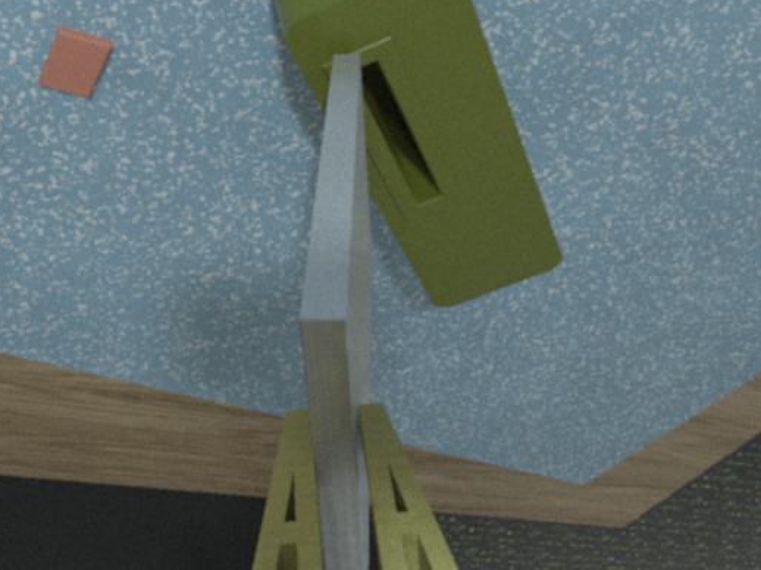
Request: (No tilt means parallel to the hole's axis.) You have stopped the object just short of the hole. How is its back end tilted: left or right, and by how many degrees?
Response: Left, 9°

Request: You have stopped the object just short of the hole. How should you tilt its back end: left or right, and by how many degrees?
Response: Right, 9°

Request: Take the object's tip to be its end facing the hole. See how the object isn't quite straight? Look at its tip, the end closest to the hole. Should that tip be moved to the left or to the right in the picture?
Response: Left

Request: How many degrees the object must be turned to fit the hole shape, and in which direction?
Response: 19° counterclockwise

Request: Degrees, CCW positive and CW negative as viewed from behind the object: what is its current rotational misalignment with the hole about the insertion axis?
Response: -19°

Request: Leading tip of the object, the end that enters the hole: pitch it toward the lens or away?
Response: Toward the lens

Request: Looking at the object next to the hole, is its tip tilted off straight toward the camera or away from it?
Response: Its tip is tilted off away from the camera.

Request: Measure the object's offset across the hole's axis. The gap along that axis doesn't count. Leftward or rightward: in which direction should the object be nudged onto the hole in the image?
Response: Rightward

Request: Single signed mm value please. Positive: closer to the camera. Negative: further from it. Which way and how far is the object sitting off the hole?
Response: 9.8
